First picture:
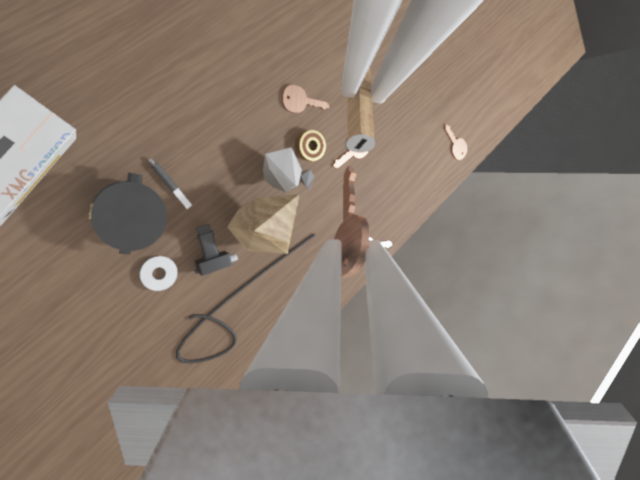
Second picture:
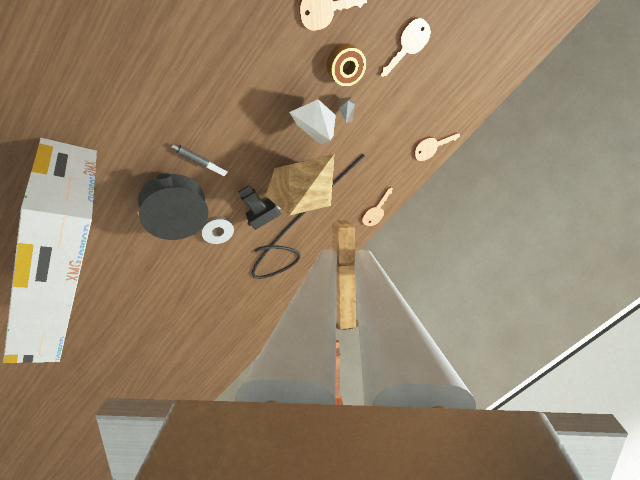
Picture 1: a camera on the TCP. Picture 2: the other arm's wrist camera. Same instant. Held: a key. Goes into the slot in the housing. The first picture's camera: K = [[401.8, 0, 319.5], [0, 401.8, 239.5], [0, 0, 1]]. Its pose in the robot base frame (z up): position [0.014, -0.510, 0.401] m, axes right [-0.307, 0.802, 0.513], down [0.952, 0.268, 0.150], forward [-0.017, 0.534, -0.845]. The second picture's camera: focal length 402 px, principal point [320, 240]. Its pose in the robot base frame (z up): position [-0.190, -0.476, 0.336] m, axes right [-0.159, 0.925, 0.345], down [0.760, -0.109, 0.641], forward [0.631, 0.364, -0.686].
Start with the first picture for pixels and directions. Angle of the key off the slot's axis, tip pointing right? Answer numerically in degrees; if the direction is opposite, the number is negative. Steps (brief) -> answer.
Tip at [349, 167]
50 mm back along its center line: [349, 261]
If it were straight, that would be at [351, 261]
The difference has a component of 2.1 px left
At about 2.27 px/mm, that's 2.1 / 2.27 = 0.9 mm
Its rear end leans asin(0.9 / 50) = 1° that way, so its tip points right
=> 1

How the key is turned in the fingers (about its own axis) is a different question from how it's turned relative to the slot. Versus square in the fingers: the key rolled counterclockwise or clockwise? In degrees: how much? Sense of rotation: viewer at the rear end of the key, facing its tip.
28° clockwise

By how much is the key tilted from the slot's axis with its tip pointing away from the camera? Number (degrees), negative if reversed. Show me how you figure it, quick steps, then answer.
If it were straight, the key would be seen about 54° from end-on
It's seen about 54° from end-on
Its rear end leans 54 - 54 = 0°
=> 0

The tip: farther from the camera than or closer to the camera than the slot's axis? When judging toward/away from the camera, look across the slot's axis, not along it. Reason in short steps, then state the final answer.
The first picture: tip at [349, 167], slot at [360, 143]
The second picture: tip at [336, 341], slot at [344, 323]
Let g be the gap along the axis, d the offset away from the first picture's camera, and s the offset to the right in the first picture
s ≈ -5.7 mm
In the first picture it looks 11.0 mm out along the axis: 0.78 g + 0.63 d + 0.01 s = 11.0
In the second picture it looks 8.7 mm out along the axis: 0.91 g - 0.39 d + 0.12 s = 8.7
Solving: g = 11.7 mm, d = 3.1 mm
=> Farther

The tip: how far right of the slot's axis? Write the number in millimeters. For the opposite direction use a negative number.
-5.7

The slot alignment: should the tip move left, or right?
Right
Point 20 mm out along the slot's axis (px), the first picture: [361, 177]
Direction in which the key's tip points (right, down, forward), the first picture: [0.04, -0.90, 0.43]
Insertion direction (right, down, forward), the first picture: [0.02, -0.90, 0.43]
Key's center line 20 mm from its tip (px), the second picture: [336, 377]
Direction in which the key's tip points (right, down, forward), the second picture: [-0.01, -0.98, -0.22]
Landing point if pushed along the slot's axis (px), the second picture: [335, 319]
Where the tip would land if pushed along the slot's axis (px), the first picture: [349, 148]

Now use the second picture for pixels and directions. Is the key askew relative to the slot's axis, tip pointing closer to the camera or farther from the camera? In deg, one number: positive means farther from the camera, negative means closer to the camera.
0

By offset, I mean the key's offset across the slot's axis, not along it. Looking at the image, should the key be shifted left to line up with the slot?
No
